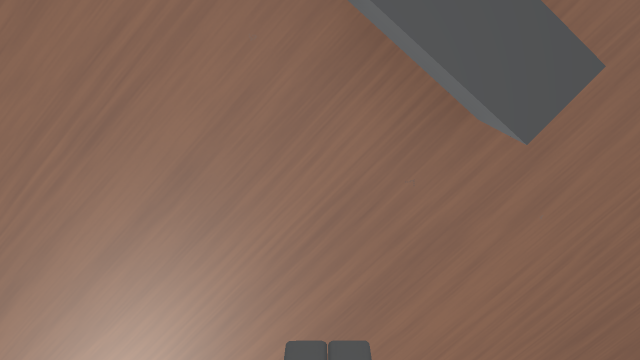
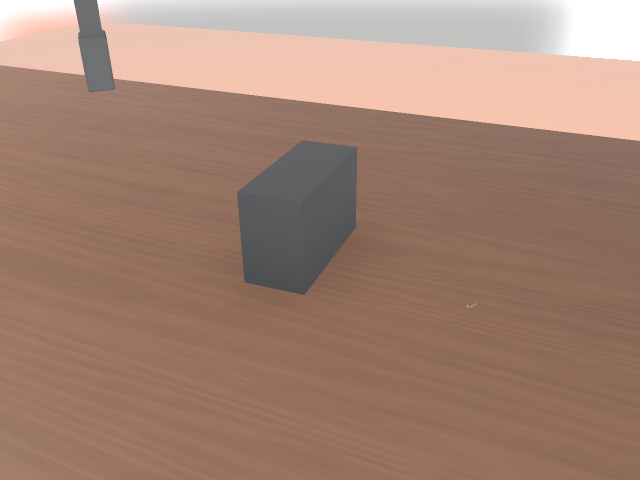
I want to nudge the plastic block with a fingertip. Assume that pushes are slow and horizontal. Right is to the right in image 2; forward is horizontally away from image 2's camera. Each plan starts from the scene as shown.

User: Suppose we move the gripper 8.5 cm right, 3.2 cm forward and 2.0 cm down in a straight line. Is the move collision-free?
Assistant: Yes

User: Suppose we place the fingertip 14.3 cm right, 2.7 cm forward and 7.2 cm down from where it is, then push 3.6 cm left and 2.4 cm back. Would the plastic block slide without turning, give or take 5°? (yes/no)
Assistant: no

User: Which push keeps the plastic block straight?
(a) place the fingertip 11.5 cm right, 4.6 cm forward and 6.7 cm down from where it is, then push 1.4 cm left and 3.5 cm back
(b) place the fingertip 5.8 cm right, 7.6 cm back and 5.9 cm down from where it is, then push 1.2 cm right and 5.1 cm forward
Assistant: (a)
